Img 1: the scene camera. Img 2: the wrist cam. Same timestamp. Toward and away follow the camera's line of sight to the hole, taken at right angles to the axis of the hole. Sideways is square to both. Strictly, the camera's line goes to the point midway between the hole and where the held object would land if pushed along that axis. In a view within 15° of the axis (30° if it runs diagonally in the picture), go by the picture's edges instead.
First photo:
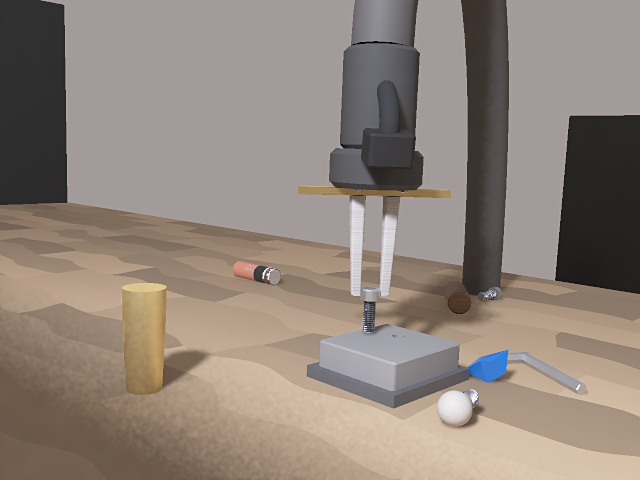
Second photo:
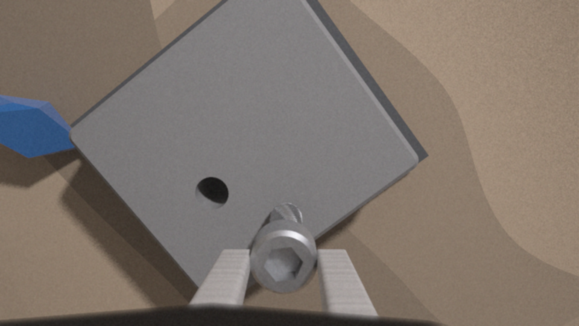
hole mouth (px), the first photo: [398, 336]
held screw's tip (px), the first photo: [368, 331]
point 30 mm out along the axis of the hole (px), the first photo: [400, 298]
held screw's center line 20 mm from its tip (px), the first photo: [369, 306]
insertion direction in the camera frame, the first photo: [-0.04, 0.99, 0.14]
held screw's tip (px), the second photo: [286, 217]
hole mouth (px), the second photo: [211, 193]
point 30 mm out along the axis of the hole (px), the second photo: [188, 225]
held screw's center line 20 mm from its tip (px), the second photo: [284, 241]
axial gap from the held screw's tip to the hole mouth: 1.8 mm
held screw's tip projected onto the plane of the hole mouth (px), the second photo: [286, 215]
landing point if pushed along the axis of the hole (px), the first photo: [368, 333]

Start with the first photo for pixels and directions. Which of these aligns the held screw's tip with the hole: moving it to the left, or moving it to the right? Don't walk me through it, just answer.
right

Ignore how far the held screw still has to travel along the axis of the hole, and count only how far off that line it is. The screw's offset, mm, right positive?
-23.7 mm

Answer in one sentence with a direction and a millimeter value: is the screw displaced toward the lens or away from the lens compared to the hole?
It is displaced 1.5 mm away from the lens.

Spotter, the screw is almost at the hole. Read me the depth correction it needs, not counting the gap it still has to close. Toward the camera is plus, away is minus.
+1.5 mm
